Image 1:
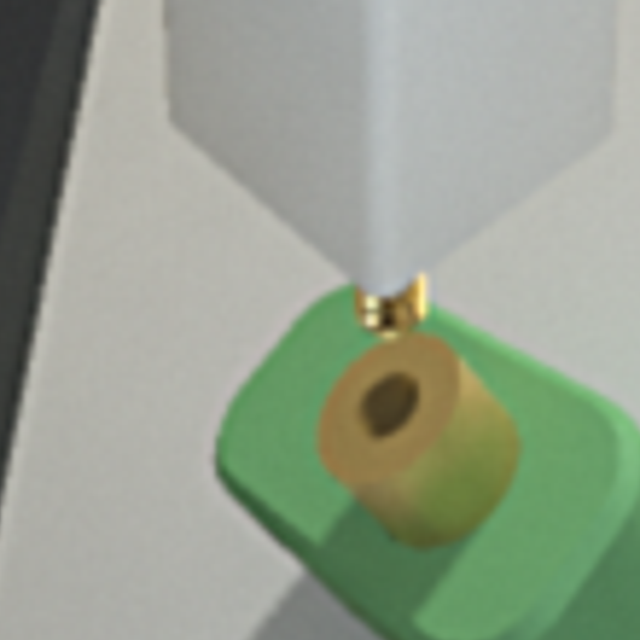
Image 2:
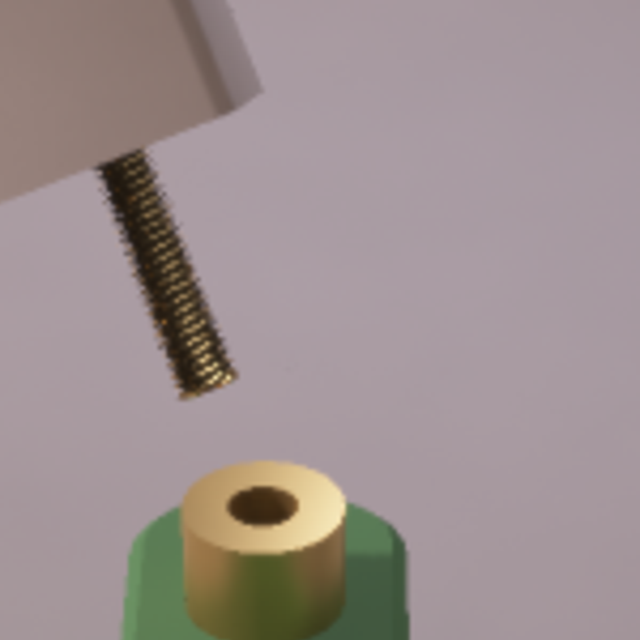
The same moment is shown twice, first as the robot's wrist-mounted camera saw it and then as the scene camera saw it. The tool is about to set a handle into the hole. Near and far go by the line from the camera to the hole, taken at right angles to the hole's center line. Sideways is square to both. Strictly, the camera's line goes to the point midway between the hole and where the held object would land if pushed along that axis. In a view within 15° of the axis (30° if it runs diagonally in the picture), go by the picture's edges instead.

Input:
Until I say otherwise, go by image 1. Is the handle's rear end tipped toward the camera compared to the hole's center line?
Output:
Yes
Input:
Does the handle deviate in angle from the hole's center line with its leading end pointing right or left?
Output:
Left
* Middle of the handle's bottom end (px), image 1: (390, 310)
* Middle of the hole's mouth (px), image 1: (387, 405)
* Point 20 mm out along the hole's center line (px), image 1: (260, 265)
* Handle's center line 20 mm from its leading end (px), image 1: (390, 138)
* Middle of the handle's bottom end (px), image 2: (209, 388)
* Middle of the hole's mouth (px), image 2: (263, 506)
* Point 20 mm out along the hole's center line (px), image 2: (259, 311)
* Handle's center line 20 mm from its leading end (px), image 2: (126, 173)
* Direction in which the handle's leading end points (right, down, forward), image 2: [0.36, 0.89, 0.27]
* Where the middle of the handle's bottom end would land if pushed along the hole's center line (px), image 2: (212, 481)
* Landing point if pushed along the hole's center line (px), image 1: (449, 378)
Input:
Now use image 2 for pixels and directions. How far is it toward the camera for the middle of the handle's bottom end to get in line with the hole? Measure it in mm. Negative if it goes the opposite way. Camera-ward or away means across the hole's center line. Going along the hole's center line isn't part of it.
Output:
4.3
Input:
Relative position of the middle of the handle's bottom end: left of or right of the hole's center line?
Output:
Left
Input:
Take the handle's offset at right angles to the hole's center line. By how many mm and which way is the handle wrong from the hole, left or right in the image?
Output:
4.5 mm left
